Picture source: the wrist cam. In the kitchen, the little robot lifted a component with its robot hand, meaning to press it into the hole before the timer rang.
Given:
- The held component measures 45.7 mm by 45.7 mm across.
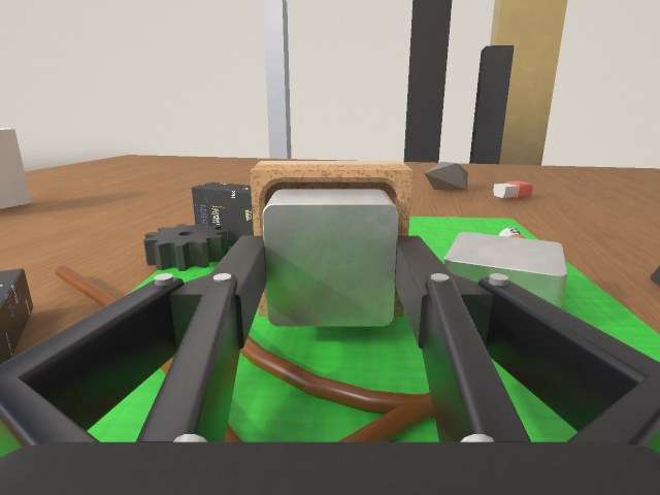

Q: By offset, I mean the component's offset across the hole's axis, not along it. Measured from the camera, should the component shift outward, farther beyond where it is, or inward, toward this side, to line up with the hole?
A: Outward
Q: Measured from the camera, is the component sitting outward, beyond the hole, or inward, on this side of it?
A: Inward
